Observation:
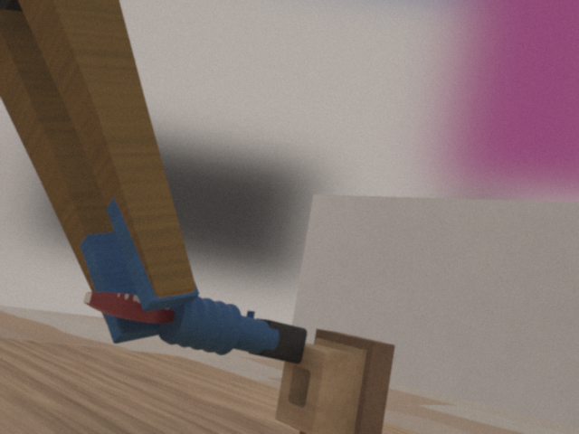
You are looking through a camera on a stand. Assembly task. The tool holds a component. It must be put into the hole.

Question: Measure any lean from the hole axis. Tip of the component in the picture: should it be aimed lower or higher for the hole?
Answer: higher

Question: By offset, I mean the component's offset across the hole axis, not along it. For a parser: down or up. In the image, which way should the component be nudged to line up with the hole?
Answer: down

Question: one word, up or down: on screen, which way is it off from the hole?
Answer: up

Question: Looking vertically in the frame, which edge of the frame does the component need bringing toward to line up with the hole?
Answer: The bottom edge

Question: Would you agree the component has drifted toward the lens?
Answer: No

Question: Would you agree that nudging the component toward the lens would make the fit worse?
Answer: No

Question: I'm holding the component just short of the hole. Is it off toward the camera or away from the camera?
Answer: It's off away from the camera.

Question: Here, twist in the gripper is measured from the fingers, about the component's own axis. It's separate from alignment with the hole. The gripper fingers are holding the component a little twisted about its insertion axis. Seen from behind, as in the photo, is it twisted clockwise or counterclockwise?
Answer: Clockwise

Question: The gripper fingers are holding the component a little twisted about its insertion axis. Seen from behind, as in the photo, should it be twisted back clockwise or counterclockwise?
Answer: Counterclockwise
